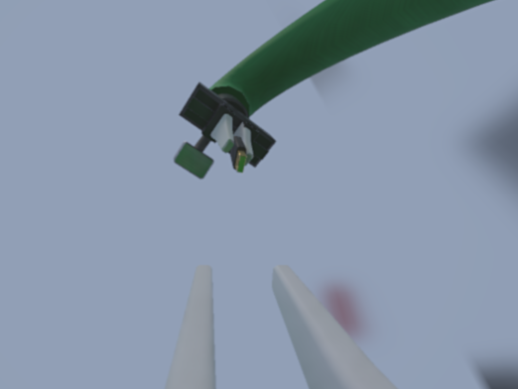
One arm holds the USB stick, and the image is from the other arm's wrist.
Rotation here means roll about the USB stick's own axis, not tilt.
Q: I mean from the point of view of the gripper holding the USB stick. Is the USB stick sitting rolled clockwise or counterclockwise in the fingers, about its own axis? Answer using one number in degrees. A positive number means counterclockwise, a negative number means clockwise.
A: -26.6
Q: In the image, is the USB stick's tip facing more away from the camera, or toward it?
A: toward
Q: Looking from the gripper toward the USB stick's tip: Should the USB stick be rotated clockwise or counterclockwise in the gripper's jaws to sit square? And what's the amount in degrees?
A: counterclockwise, 26.6 degrees
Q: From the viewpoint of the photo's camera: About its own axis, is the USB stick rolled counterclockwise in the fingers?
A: yes
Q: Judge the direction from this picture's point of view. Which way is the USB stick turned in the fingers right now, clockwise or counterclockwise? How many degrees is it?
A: counterclockwise, 26.6 degrees
